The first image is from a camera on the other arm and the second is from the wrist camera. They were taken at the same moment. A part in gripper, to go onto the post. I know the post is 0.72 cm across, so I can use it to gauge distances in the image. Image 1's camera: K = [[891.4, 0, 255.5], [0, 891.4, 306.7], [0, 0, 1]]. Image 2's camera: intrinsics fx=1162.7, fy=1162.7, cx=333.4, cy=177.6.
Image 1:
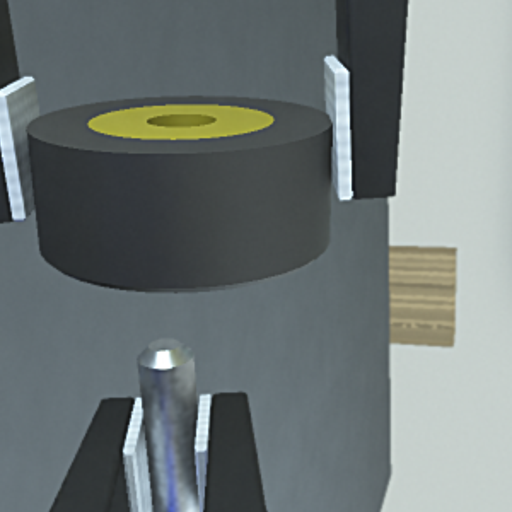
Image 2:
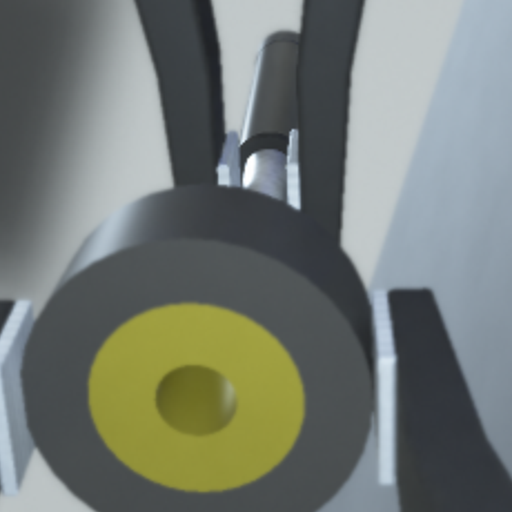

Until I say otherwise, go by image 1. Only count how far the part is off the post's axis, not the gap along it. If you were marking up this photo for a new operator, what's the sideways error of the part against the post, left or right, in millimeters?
Right, 4 mm
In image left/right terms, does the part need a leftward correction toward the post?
Yes
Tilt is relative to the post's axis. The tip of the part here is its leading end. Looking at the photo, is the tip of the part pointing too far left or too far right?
It's pointing too far left.
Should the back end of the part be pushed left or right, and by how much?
Left, 2°
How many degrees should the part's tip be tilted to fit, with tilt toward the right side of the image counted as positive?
2°
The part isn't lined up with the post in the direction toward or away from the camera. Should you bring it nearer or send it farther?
Nearer
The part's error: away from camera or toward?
Away from the camera.
